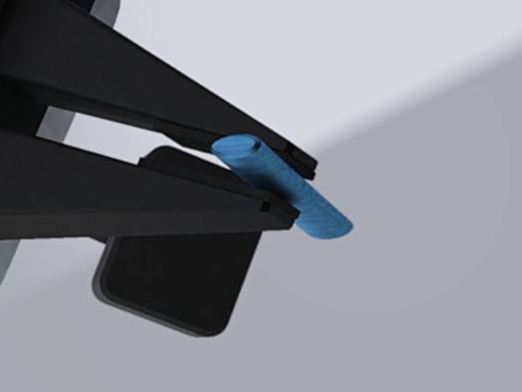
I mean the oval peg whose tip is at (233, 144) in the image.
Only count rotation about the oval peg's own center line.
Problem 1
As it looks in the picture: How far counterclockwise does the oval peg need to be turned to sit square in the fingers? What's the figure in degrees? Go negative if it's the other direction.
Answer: -15
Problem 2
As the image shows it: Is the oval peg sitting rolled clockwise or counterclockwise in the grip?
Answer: Counterclockwise
